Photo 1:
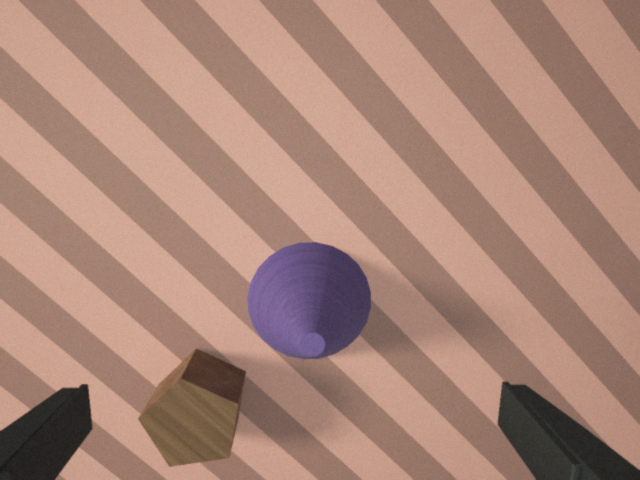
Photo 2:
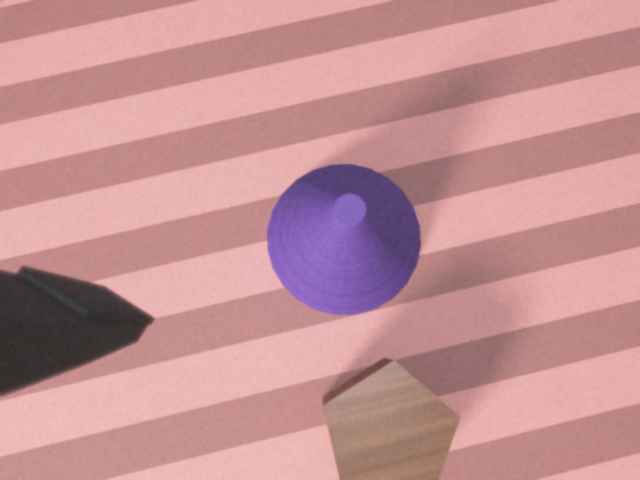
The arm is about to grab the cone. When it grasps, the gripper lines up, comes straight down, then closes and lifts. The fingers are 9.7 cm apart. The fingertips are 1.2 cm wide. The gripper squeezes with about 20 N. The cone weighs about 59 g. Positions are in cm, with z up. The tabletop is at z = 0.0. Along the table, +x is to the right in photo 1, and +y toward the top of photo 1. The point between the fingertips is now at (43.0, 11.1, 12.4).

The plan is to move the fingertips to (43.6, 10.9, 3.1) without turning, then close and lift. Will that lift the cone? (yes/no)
no

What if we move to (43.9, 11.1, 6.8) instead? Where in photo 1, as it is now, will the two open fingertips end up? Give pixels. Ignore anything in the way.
(189, 315) and (456, 315)
